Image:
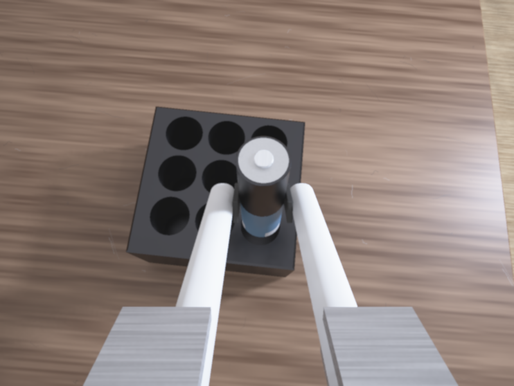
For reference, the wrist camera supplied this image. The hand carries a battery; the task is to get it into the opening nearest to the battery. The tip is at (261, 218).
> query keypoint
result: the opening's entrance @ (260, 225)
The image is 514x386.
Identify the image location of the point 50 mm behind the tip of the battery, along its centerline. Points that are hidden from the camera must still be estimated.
(262, 181)

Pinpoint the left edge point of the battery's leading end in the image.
(242, 218)

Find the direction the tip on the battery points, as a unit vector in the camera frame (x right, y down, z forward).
[0.00, 0.38, 0.92]

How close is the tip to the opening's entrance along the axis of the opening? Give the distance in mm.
Can't tell exactly from nearly end-on: about 8 to 31 mm. A side view would help.

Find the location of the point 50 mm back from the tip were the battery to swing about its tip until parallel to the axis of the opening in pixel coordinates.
(265, 192)

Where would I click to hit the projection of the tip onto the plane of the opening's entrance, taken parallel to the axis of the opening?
(260, 224)

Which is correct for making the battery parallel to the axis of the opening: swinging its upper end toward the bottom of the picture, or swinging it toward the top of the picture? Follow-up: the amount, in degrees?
Down, 5.4°

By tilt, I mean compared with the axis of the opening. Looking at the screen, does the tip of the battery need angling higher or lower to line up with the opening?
Higher
